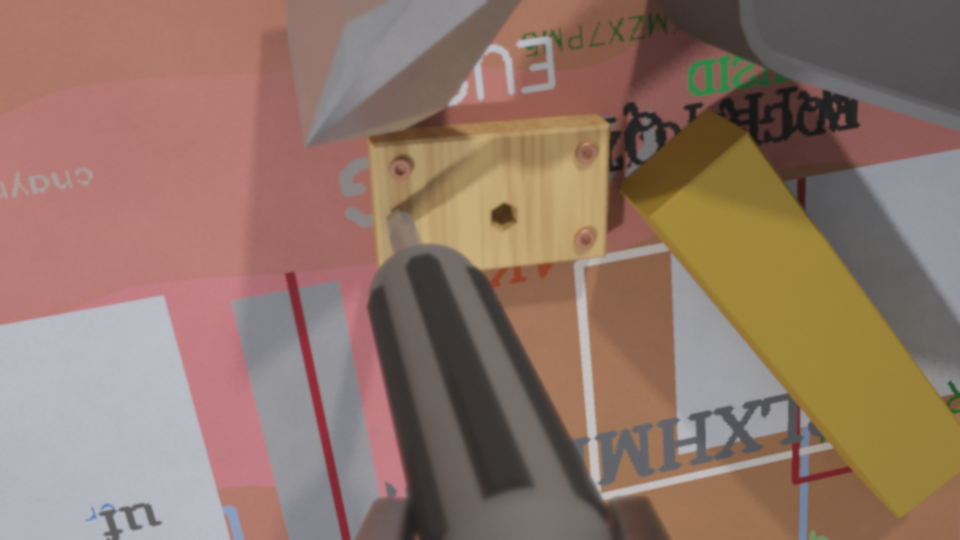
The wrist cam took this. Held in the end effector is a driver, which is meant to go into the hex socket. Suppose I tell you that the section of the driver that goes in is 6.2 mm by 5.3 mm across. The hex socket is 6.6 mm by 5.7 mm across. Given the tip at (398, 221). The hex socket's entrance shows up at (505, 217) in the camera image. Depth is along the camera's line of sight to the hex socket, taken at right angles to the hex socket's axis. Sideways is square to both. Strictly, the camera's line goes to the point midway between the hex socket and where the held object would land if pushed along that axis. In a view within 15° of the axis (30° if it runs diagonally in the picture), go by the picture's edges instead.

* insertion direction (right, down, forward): [-0.20, -0.38, 0.91]
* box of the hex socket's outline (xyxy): [492, 204, 518, 231]
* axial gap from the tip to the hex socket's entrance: 1 mm
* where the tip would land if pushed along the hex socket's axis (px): (397, 219)
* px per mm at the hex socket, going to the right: 4.6

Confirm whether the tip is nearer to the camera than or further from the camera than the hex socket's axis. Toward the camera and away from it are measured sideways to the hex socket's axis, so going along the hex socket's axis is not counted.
nearer

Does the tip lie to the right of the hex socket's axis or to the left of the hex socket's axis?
left

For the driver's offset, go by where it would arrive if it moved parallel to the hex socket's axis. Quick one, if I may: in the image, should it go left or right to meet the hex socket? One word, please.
right
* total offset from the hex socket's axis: 23 mm
